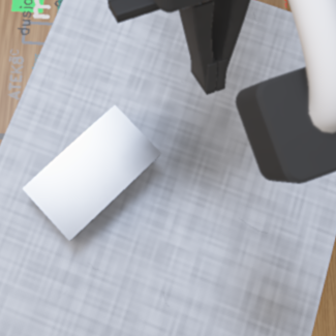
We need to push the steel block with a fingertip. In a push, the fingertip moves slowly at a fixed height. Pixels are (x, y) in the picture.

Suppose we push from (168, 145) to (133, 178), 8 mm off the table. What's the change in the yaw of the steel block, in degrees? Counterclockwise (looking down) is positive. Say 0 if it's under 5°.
-15
